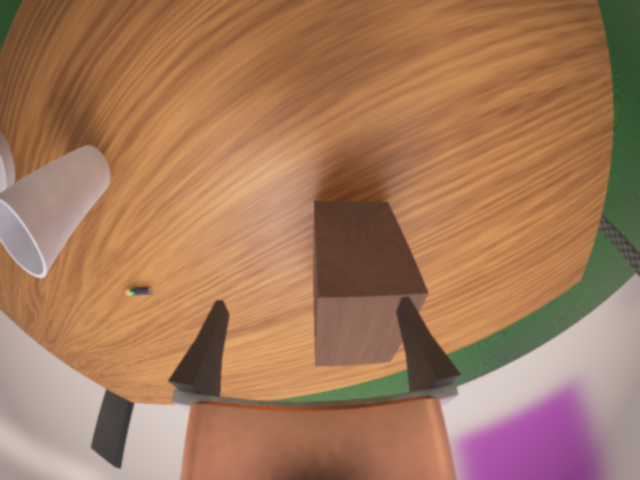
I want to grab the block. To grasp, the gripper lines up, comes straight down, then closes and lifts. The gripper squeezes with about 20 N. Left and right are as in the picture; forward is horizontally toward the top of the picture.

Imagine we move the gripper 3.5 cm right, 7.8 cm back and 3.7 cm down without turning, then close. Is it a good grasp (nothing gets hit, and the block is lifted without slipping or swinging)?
Yes.

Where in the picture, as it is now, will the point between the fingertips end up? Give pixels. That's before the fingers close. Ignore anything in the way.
[356, 325]
